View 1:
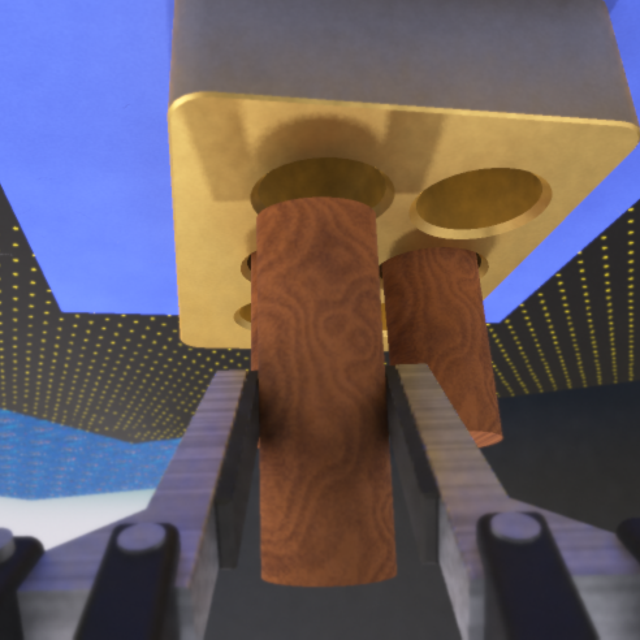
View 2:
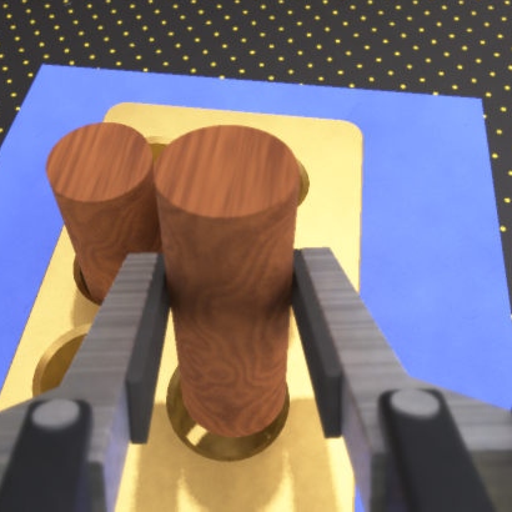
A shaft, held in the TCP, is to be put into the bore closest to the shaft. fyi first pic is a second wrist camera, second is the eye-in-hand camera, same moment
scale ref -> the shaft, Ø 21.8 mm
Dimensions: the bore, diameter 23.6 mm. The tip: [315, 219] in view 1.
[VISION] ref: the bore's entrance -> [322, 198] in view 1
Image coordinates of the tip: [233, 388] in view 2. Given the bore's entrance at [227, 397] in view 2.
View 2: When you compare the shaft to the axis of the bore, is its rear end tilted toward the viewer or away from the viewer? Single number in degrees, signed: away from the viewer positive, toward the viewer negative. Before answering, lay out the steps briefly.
If it were straight, the shaft would be seen about 22° from end-on
It's seen about 32° from end-on
Its rear end leans 32 - 22 = 10° away from the viewer, so its tip points toward the viewer
Answer: 10
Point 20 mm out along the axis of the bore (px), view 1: [327, 298]
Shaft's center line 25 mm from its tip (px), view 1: [320, 355]
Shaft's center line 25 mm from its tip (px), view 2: [230, 313]
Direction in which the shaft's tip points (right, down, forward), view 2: [0.04, 0.76, 0.65]
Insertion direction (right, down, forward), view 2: [0.04, 0.64, 0.76]
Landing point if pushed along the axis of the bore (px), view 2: [234, 395]
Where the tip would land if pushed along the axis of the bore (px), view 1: [315, 200]

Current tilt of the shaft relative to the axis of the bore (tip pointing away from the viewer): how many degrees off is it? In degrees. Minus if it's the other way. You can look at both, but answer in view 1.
-10

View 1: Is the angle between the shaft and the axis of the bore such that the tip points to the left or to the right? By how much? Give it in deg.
0°
